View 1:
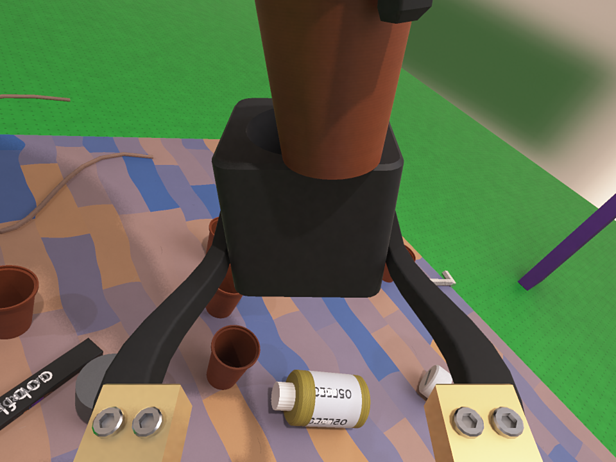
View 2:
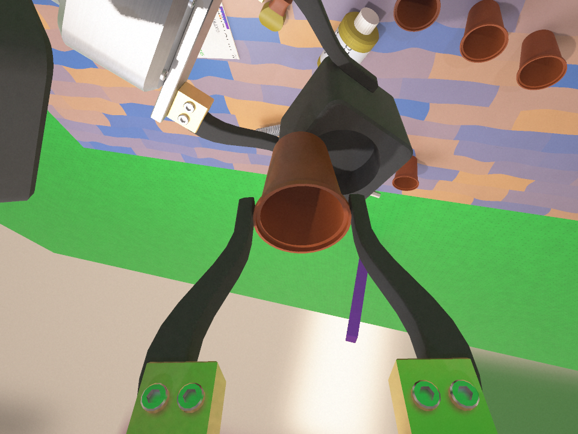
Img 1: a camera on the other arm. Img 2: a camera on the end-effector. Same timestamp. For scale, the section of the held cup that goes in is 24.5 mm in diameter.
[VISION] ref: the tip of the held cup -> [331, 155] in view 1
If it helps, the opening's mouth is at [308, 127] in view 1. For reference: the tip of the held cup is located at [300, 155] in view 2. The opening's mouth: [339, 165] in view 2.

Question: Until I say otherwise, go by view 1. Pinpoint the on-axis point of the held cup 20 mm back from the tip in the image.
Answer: [333, 71]
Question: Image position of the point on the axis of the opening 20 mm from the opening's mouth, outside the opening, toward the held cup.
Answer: [309, 52]
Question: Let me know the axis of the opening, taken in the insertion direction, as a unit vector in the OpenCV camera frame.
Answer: [0.00, 0.77, 0.64]
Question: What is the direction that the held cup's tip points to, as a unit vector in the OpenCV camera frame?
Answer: [0.02, 0.79, 0.61]
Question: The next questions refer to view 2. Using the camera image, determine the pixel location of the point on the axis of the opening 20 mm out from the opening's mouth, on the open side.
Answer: [342, 194]
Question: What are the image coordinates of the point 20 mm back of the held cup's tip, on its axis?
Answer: [300, 184]
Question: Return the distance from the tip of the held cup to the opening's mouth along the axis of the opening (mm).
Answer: 1
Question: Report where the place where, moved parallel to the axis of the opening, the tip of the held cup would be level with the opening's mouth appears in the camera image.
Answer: [300, 155]
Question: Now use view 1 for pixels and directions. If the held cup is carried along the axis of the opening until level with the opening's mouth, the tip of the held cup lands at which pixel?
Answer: [331, 157]
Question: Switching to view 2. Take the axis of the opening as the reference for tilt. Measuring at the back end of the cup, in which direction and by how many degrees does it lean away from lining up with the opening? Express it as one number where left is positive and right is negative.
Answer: -2°
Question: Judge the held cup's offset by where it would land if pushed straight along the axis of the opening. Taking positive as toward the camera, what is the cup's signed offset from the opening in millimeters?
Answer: +7 mm
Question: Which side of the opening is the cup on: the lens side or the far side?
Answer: the lens side
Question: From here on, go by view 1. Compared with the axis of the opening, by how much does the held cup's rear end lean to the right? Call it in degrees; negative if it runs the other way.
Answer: -1
